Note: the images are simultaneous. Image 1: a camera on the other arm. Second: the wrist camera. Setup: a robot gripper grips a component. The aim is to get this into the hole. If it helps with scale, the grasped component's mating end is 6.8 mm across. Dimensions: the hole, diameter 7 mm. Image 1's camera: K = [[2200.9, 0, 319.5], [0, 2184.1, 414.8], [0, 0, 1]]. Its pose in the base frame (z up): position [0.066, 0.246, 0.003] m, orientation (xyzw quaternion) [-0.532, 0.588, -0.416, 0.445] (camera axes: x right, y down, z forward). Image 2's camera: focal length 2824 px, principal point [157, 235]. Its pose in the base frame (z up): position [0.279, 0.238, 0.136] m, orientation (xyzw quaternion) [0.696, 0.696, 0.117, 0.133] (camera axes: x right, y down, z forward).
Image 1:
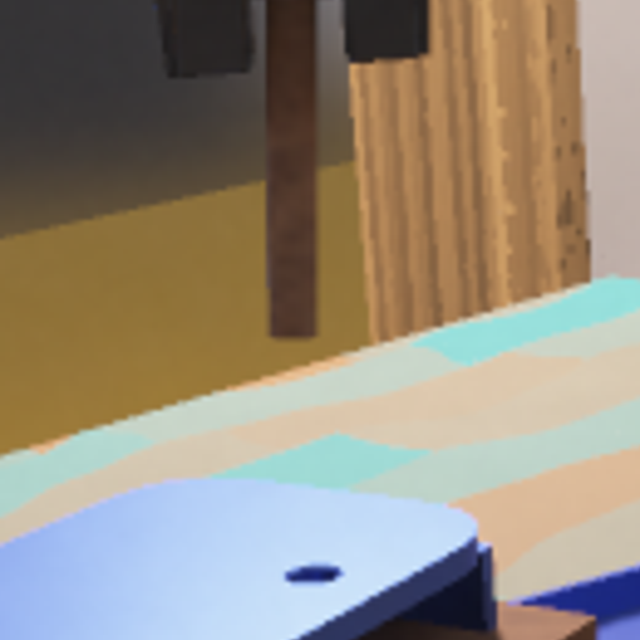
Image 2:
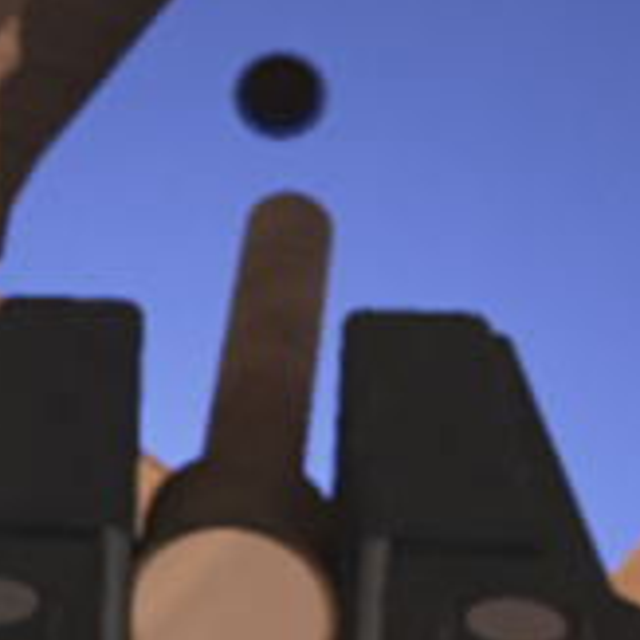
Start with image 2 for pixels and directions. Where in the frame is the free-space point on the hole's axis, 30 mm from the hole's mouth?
[287, 214]

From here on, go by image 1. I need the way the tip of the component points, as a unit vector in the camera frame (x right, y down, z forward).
[0.00, 0.98, 0.19]

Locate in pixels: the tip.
[292, 335]

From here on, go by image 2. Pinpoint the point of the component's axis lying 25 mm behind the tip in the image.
[264, 385]

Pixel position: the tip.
[288, 232]

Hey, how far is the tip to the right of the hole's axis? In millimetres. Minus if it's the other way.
0

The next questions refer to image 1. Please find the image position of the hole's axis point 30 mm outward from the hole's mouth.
[295, 363]

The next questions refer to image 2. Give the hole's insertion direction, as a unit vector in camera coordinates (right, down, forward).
[0.02, -0.35, 0.94]

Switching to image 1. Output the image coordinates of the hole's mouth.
[313, 574]

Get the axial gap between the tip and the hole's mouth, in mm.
34

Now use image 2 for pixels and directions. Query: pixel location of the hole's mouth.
[280, 94]

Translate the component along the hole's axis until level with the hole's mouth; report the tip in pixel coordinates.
[280, 95]

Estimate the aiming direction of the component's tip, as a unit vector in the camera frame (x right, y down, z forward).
[0.11, -0.41, 0.91]

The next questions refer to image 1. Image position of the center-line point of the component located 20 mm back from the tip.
[292, 185]

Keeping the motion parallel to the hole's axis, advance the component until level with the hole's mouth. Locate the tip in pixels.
[313, 574]

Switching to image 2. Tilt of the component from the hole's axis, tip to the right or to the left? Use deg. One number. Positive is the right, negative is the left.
5

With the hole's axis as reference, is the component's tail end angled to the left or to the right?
left

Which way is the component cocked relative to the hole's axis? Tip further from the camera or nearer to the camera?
nearer

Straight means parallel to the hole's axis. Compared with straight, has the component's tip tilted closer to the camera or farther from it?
Closer to the camera.

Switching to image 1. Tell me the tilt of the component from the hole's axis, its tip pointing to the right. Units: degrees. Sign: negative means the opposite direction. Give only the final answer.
-5

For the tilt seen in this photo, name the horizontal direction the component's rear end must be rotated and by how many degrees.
Left, 5°
